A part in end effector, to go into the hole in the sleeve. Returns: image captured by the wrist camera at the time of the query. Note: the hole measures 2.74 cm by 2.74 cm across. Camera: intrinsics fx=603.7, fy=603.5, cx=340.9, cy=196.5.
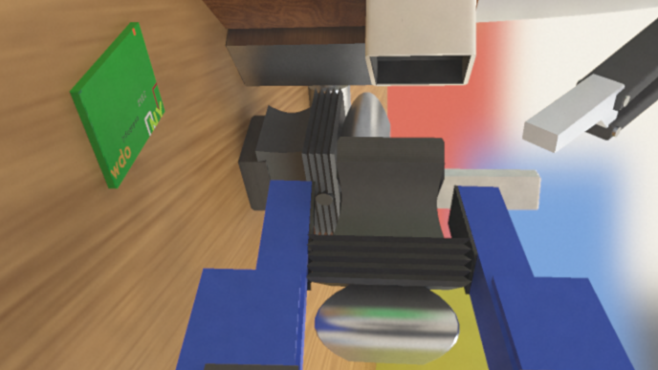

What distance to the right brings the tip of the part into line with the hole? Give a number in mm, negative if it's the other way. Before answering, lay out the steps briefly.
Tip at (391, 149), hole at (419, 71)
Gap along the axis ≈ 26.4 mm
Pushed straight in, it lands at (392, 56)
Its miss has a component of 26.8 px to the left
Scale that way ≈ 3.46 px/mm
Offset = 26.8 / 3.46 = 7.7 mm
Answer: 7.7
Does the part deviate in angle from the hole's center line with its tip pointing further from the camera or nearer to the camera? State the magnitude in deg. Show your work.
If it were straight, the part would be seen about 80° from end-on
It's seen about 76° from end-on
Its back end leans 80 - 76 = 4° nearer to the camera, so its tip points further from the camera
Answer: further, 4°
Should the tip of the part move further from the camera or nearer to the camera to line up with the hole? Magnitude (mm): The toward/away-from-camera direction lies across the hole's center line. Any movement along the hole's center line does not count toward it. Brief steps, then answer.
Tip at (391, 149), hole at (419, 71)
Gap along the axis ≈ 26.4 mm
Pushed straight in, it lands at (392, 56)
Its miss has a component of 14.8 px nearer to the camera
Scale that way ≈ 1.1 px/mm
Offset = 14.8 / 1.1 = 13.5 mm
Answer: further, 13.5 mm
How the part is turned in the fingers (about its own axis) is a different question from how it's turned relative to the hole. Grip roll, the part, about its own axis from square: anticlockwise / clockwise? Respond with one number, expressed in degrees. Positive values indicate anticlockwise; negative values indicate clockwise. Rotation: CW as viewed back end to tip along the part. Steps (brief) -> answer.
Across its tip, its midline runs from (344, 148) to (438, 149)
Square in the fingers, that would run from (344, 147) to (437, 151)
So it's rolled about 7° anticlockwise
Answer: 7
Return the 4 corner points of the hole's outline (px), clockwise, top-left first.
(370, 56), (469, 55), (462, 83), (376, 84)
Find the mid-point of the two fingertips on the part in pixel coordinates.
(383, 202)
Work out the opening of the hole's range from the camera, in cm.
18.7 cm
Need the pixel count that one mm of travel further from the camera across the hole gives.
1.0
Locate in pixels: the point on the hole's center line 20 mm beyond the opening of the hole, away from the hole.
(418, 136)
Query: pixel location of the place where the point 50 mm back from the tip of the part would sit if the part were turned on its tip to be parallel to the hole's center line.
(387, 333)
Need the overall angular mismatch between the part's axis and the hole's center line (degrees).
4°
